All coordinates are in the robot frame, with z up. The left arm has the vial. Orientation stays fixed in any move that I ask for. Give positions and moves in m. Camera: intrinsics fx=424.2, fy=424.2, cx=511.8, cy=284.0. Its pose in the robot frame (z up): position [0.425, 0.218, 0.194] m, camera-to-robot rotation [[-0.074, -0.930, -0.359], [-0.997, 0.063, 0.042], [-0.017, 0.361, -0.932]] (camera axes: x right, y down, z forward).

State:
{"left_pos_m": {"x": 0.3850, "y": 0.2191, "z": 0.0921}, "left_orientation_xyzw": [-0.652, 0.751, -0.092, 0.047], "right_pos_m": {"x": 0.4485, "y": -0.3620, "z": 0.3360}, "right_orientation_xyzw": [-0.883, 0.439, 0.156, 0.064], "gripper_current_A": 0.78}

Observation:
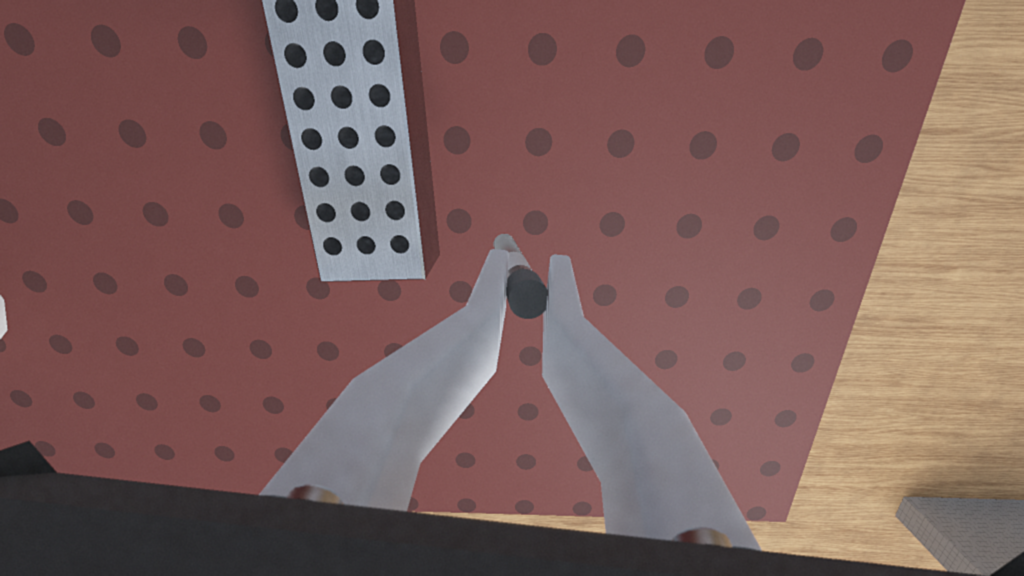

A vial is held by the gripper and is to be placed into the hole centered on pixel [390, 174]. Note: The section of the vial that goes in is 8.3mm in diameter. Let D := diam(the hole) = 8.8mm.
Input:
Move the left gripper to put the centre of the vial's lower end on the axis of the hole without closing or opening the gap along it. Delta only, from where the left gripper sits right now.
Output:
{"x": 0.0263, "y": 0.0469, "z": 0.0000}
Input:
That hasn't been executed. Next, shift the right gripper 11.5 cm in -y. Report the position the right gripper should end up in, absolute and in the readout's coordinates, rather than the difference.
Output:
{"x": 0.4485, "y": -0.4770, "z": 0.3360}
